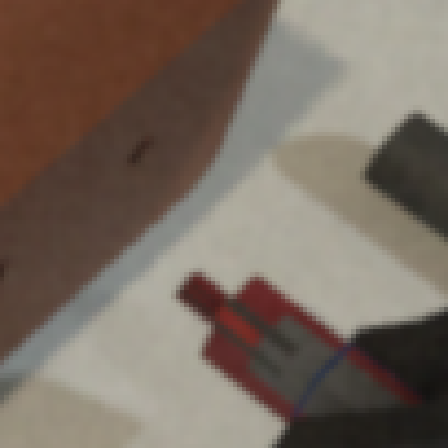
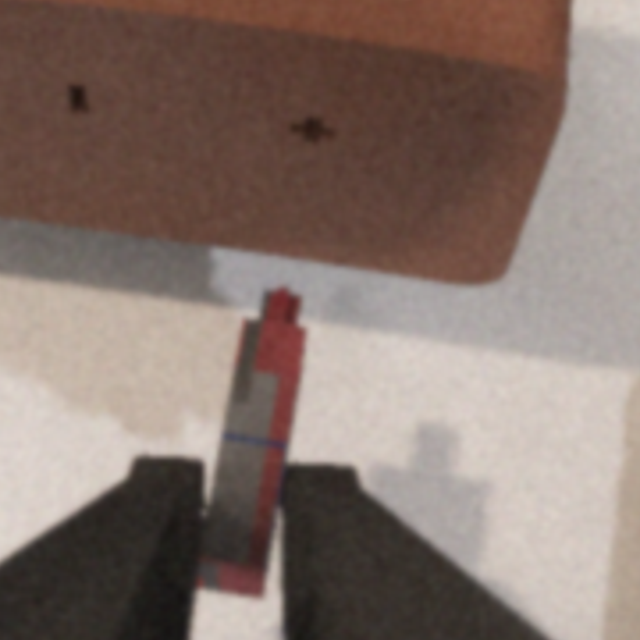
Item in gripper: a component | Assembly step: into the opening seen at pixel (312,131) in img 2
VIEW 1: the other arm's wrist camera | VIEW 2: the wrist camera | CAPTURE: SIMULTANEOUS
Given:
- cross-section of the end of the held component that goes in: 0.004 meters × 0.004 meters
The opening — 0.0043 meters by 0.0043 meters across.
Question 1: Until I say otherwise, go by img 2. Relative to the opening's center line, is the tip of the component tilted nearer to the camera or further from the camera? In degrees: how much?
0°
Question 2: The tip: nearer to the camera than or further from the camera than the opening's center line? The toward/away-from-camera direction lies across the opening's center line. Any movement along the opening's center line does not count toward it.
Further
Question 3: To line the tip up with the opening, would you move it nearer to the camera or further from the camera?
Nearer
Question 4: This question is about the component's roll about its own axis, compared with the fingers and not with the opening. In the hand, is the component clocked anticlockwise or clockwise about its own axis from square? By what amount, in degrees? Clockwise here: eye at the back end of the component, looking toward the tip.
Unclear from this view: somewhere between 28° clockwise and 8° anticlockwise. A closer look or another angle would help.
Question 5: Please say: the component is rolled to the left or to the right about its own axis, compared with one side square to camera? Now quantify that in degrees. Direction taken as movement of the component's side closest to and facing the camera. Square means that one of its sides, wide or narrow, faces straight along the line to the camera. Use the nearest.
Hard to tell from this view: probably between 33° left and 3° right. I'd look again from closer, or from another side.
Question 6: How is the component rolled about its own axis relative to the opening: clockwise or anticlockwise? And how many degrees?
Can't tell exactly from this view: probably between 16° clockwise and 20° anticlockwise. I'd look again from closer, or from another side.
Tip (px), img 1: [185, 283]
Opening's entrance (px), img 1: [139, 150]
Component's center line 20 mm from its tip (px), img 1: [333, 396]
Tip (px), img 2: [283, 295]
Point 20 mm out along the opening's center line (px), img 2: [279, 313]
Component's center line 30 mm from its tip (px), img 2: [232, 578]
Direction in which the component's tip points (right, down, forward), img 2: [0.16, -0.93, 0.33]
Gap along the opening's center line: 11 mm
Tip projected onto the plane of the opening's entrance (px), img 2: [299, 205]
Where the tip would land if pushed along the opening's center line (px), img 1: [111, 226]
